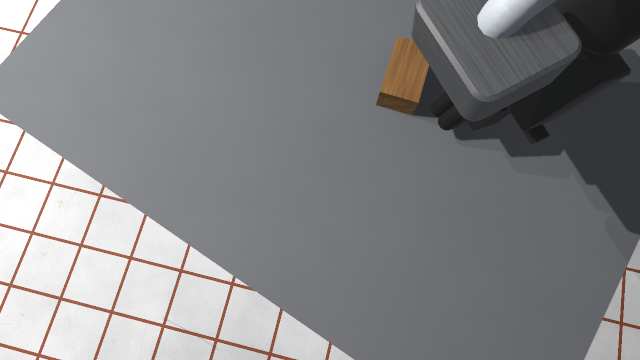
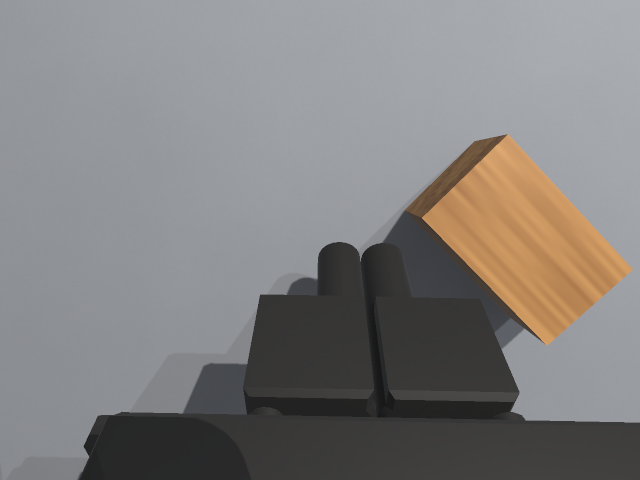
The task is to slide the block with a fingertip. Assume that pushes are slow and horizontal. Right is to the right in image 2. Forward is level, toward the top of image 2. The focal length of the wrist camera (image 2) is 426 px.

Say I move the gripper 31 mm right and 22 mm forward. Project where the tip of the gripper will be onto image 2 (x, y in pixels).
(489, 180)

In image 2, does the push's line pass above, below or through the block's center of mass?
Above it

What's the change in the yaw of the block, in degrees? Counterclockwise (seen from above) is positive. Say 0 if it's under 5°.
-53
